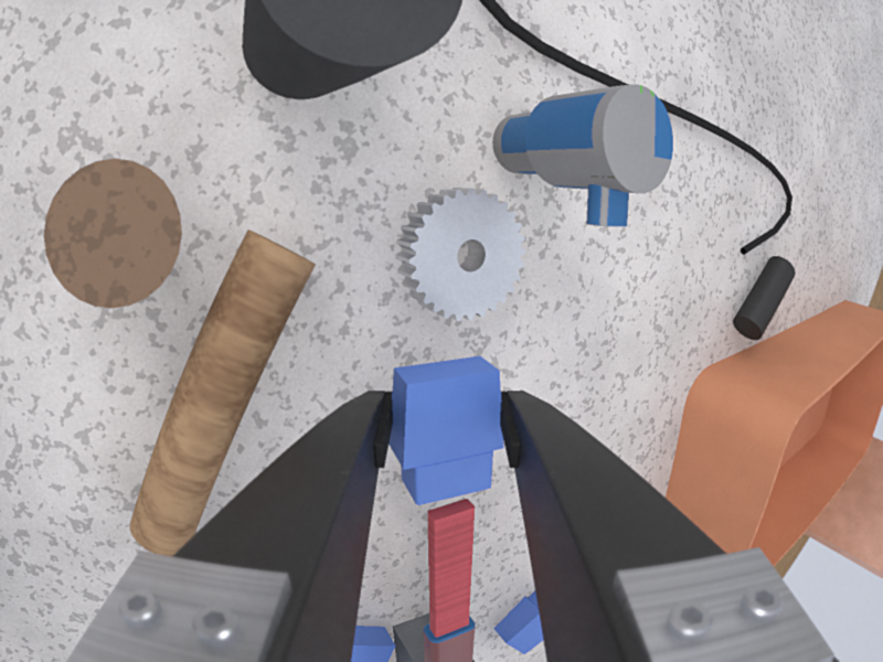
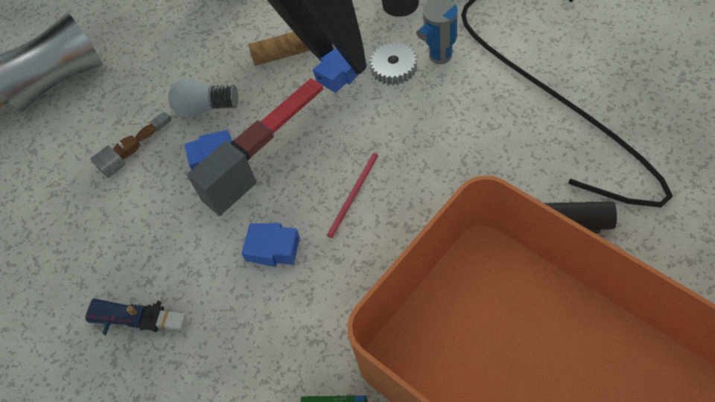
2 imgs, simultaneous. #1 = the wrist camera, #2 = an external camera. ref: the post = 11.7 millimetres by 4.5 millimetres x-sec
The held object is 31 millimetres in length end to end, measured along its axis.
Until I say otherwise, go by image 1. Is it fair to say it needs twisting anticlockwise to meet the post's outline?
Yes
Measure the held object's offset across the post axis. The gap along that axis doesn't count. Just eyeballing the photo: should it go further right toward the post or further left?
It should go further right.
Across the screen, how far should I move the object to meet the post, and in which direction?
1.4 mm to the right
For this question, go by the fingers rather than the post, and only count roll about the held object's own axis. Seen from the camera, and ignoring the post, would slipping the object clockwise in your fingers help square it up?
Yes
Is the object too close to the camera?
No.
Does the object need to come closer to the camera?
Yes.
